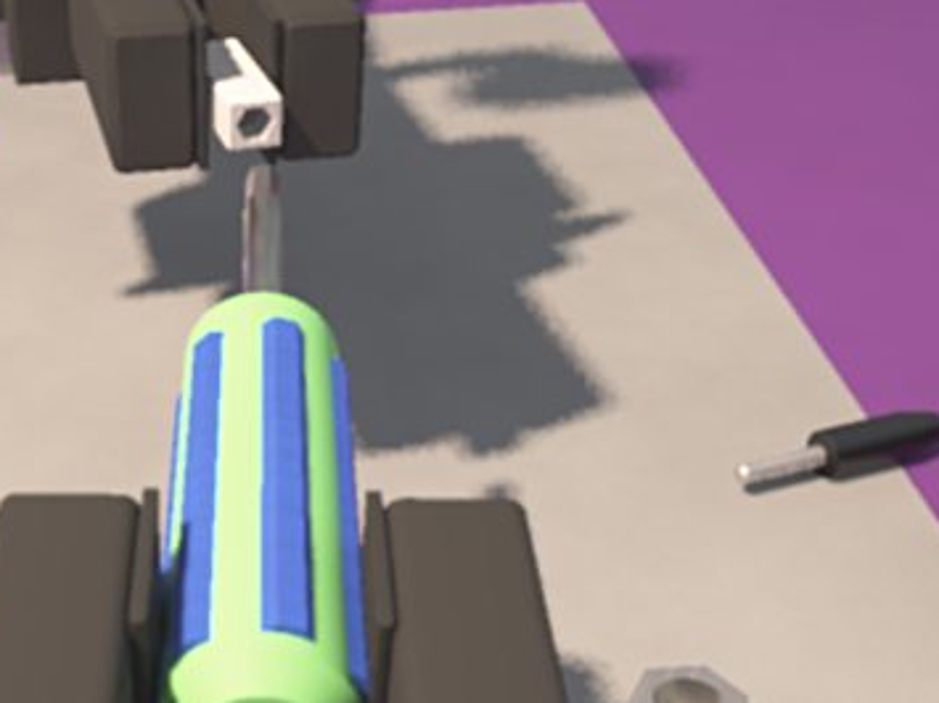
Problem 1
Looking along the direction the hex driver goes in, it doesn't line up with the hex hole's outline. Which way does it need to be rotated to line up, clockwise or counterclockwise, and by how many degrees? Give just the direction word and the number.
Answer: clockwise 7
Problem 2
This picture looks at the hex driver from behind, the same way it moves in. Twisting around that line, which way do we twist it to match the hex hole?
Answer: Clockwise.
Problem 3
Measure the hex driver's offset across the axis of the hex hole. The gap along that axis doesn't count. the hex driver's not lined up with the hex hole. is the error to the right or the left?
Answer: to the left
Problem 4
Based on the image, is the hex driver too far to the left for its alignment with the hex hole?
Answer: Yes
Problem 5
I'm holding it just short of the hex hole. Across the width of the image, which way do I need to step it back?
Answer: To the right.
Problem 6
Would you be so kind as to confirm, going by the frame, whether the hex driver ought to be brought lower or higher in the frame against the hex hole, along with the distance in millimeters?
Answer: Higher, 5.0 mm
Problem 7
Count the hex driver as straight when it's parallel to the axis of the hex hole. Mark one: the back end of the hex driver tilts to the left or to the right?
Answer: left
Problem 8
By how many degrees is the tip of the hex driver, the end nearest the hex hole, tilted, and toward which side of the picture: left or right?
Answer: 15° to the right
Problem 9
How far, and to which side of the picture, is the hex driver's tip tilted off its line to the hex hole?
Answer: 15° to the right
